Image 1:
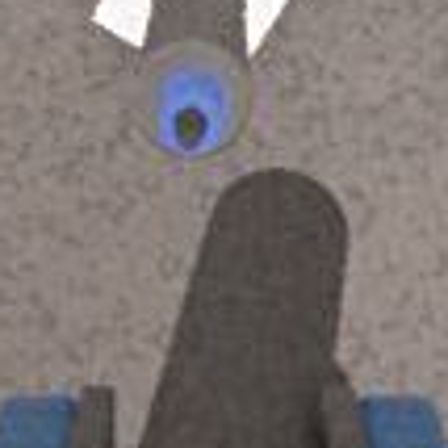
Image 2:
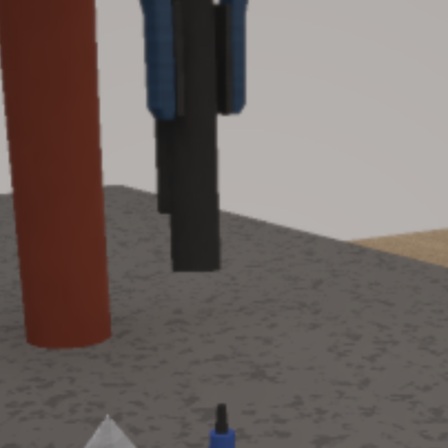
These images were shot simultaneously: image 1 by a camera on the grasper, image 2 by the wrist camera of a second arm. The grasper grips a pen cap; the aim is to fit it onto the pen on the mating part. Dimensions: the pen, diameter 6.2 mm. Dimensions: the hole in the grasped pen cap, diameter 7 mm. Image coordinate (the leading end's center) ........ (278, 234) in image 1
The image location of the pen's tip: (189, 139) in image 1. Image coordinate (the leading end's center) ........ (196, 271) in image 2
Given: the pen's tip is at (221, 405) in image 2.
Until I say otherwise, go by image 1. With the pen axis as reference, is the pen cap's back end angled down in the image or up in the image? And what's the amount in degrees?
Down, 7°
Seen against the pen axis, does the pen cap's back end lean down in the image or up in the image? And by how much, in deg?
Down, 7°
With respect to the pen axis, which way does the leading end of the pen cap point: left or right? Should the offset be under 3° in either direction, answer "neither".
Right
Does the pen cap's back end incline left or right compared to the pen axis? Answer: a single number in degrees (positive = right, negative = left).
-6
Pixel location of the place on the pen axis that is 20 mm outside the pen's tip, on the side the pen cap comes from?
(185, 199)
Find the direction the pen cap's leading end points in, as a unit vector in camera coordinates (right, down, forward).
[0.11, -0.25, 0.96]
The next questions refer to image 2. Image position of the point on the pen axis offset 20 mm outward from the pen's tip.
(219, 315)
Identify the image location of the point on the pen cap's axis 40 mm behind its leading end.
(189, 59)
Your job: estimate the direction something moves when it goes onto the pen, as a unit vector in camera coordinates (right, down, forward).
[0.02, 0.93, 0.36]
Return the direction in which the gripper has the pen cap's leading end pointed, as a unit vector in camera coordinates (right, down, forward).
[0.02, 0.98, 0.20]
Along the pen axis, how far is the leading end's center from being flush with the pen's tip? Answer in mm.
30.3 mm
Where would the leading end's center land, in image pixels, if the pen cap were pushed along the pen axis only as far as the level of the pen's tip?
(200, 413)
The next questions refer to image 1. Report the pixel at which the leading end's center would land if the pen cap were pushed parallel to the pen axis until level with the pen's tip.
(267, 137)
